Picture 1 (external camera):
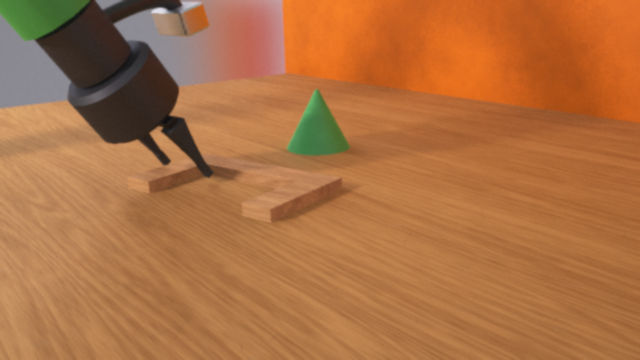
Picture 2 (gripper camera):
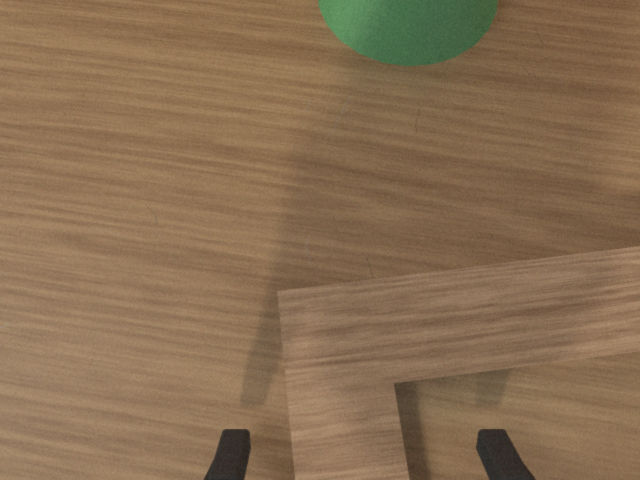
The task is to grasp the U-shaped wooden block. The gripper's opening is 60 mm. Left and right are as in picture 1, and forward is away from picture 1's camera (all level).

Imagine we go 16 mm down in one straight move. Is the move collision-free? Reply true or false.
false
